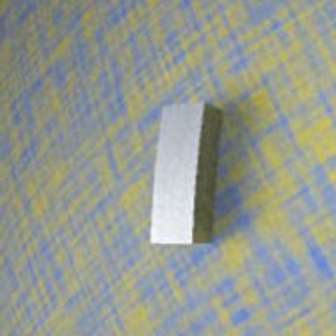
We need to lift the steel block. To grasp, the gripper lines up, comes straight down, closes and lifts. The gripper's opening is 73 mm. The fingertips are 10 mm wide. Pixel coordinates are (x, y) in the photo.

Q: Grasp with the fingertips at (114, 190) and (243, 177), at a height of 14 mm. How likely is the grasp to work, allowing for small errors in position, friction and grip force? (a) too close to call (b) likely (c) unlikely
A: b
